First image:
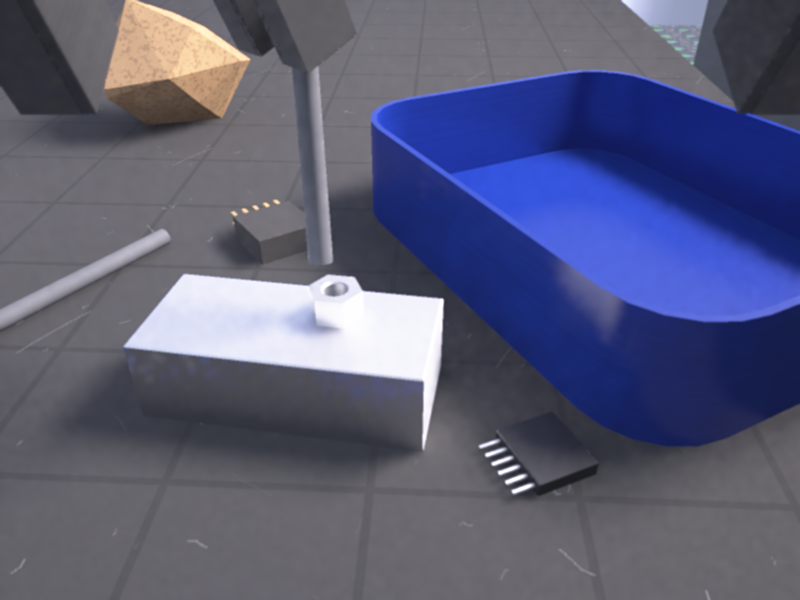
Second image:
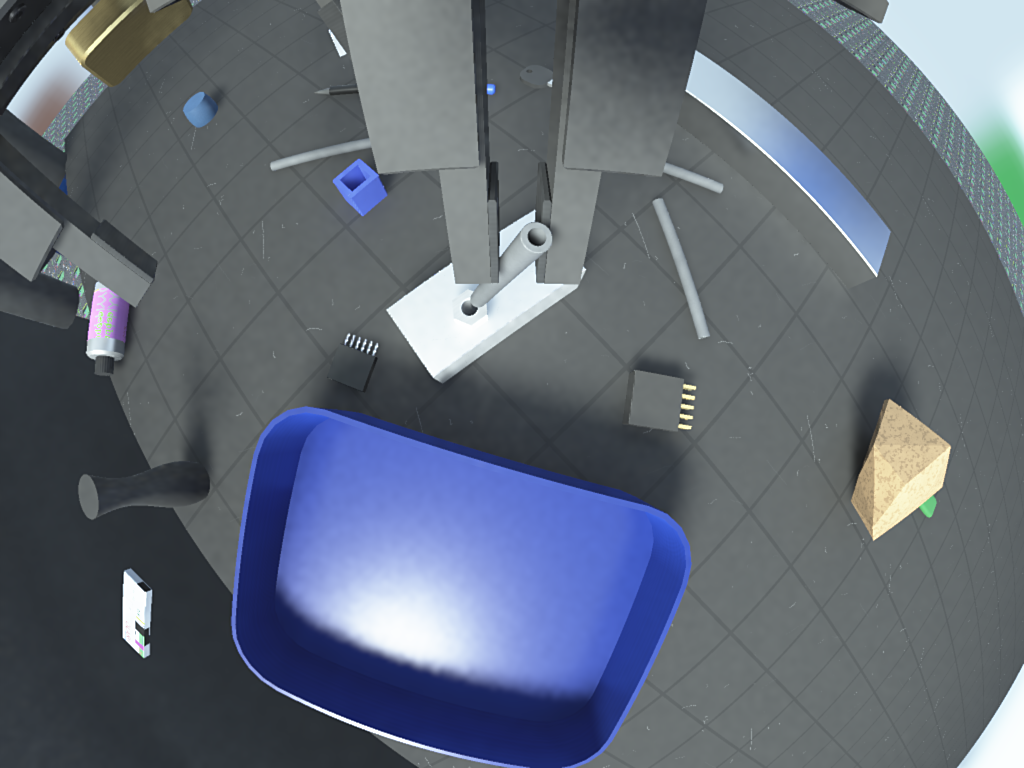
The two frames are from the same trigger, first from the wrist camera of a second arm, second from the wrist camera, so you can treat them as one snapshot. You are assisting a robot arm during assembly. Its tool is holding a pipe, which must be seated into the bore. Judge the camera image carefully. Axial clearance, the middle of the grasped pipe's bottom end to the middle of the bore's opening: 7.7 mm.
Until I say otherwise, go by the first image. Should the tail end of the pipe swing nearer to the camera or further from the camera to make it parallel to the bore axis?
Nearer

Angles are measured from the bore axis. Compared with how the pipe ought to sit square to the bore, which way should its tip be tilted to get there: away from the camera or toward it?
Away from the camera

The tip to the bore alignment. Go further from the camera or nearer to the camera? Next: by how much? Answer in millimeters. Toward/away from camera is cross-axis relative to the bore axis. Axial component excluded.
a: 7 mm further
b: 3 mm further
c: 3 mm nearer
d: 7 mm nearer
c
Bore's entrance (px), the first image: (335, 288)
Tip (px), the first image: (320, 261)
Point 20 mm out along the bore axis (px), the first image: (331, 227)
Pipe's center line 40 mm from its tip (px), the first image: (309, 118)
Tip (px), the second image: (478, 299)
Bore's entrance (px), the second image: (469, 307)
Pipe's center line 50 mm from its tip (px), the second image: (503, 271)
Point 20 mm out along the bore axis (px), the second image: (464, 292)
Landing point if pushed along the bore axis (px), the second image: (479, 304)
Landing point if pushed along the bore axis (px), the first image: (322, 284)

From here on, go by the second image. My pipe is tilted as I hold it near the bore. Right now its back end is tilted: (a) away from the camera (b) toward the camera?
b

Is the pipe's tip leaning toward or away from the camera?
It's leaning away from the camera.
